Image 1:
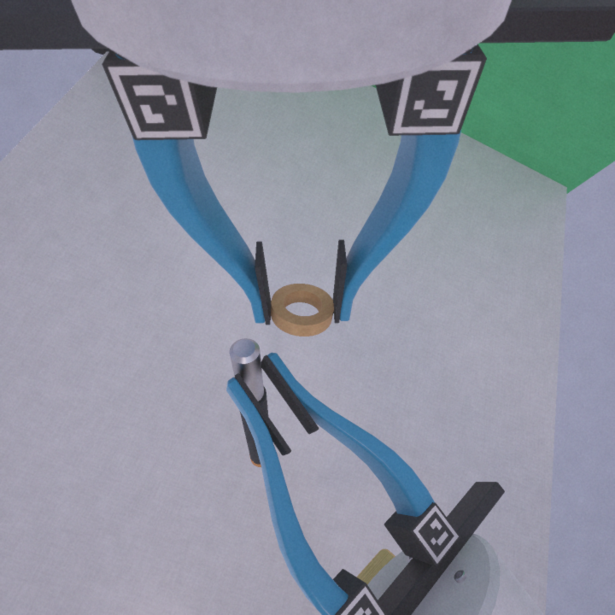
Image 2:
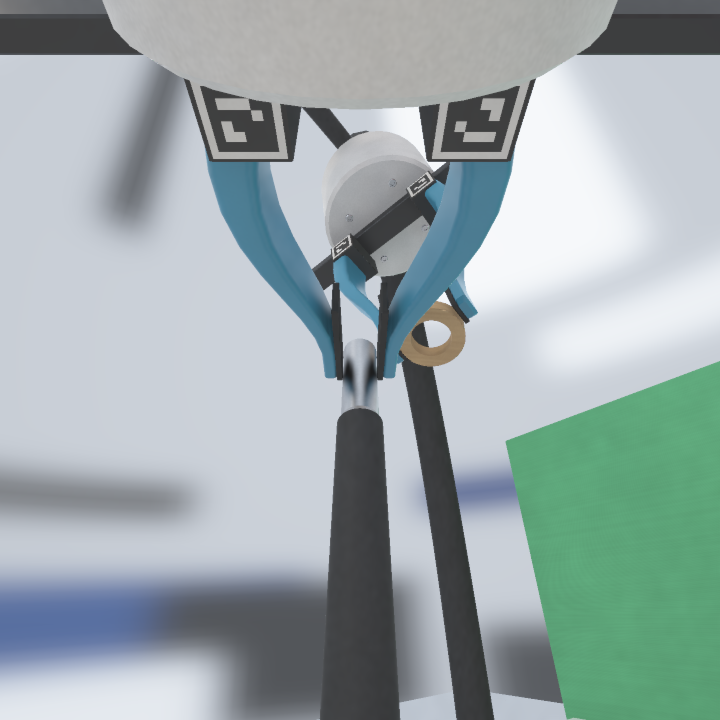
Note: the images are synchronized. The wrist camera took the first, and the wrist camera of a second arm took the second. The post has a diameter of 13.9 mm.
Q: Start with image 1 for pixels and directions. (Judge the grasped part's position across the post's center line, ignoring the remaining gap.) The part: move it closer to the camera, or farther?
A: Closer

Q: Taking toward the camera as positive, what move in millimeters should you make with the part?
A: 15.4 mm

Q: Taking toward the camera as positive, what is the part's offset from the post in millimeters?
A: -15.4 mm

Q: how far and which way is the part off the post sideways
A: 27.5 mm right

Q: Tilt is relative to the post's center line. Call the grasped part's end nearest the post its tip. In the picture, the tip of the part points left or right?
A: left

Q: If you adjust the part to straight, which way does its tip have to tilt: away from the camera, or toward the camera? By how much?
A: Away from the camera, 8 degrees
